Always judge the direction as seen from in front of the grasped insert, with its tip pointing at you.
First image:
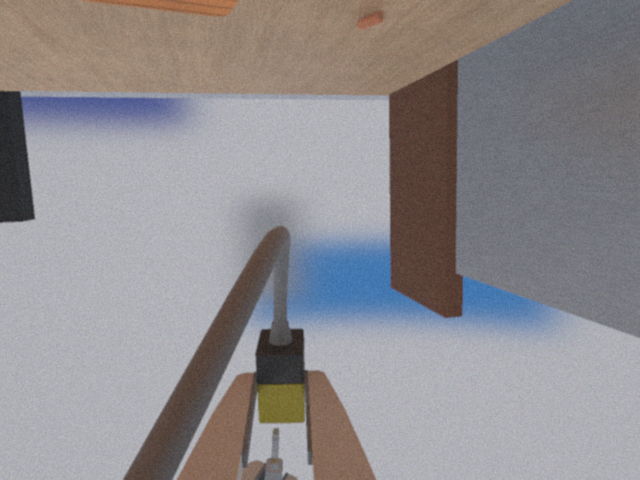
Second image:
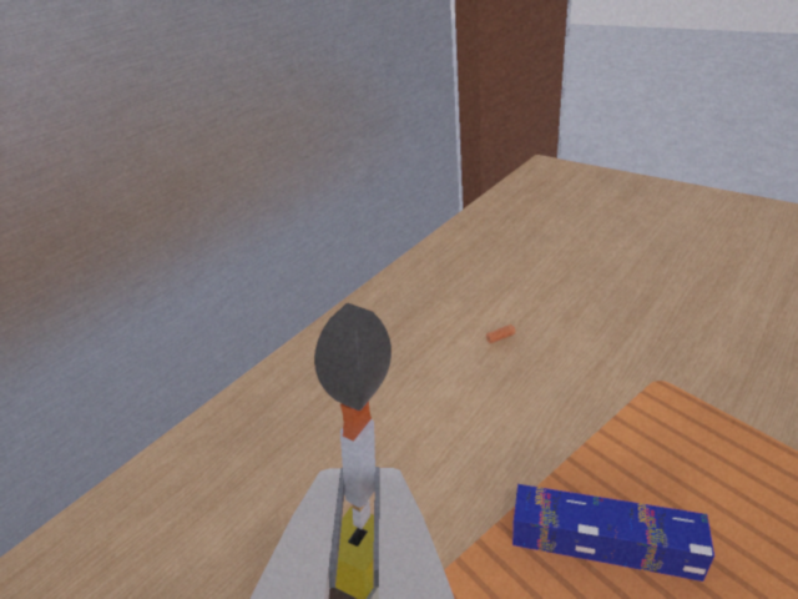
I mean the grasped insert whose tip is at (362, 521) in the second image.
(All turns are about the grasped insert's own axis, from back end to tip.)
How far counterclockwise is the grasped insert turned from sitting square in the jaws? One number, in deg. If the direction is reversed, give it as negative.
31
